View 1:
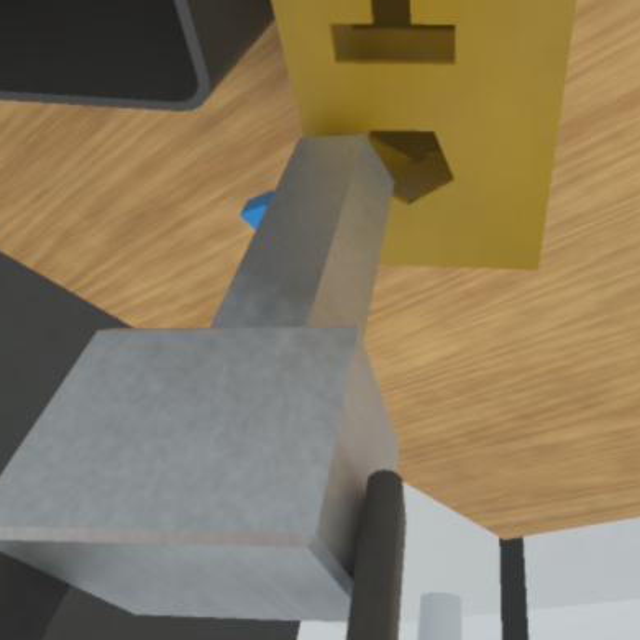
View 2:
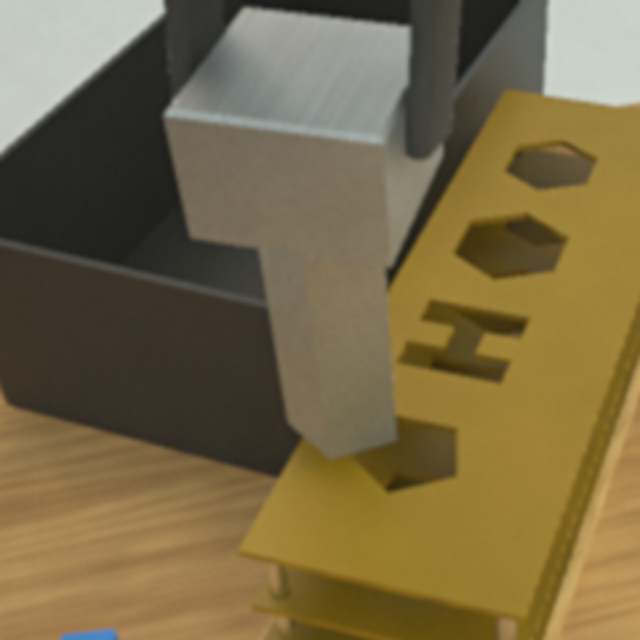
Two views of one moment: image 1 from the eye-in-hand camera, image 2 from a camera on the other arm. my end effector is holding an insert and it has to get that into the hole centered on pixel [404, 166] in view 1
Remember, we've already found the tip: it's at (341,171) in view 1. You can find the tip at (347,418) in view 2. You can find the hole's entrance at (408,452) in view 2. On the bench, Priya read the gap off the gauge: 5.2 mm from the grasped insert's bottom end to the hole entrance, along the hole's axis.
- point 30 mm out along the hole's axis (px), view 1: (388,244)
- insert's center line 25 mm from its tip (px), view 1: (319,239)
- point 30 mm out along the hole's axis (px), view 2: (402,356)
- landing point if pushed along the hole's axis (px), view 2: (349,434)
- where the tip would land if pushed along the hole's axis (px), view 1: (345,159)
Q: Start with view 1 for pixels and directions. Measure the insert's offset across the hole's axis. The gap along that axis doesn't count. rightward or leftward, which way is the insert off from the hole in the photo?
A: leftward
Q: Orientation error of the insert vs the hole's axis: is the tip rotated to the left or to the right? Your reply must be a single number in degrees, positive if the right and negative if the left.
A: -1
